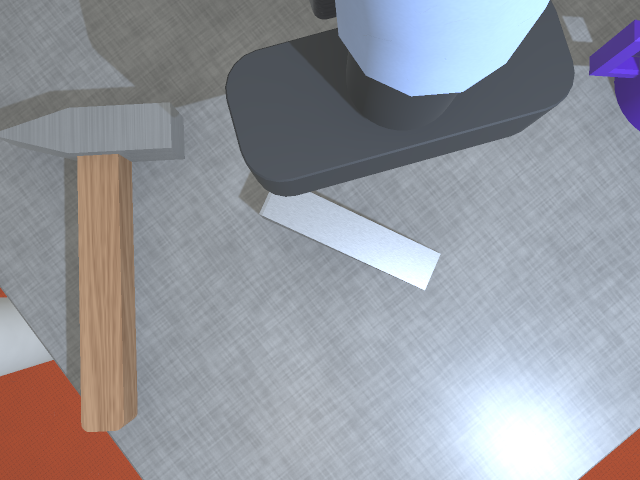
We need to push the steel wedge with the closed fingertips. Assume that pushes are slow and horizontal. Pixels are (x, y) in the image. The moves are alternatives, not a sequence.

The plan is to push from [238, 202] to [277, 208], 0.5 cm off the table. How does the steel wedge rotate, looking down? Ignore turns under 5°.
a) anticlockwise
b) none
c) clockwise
b

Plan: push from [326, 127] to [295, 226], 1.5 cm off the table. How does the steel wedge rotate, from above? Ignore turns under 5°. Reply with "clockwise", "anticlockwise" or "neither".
anticlockwise

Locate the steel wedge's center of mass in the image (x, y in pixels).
[331, 225]

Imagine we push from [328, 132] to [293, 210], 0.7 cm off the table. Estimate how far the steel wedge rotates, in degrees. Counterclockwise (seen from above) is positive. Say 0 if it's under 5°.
18

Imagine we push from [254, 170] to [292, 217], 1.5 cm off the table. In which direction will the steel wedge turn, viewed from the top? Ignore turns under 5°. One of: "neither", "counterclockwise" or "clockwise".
counterclockwise

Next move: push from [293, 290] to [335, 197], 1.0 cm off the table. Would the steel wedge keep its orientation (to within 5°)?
No

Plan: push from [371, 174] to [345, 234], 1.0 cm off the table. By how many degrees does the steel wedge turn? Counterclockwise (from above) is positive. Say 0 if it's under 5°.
-23

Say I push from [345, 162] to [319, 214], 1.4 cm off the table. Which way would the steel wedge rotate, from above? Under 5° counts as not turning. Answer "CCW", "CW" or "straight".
CCW

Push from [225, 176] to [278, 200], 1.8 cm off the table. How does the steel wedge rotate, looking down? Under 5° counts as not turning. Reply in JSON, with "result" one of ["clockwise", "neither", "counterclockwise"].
{"result": "neither"}

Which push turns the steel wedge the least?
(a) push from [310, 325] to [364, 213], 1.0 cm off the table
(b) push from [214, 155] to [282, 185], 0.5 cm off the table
(b)
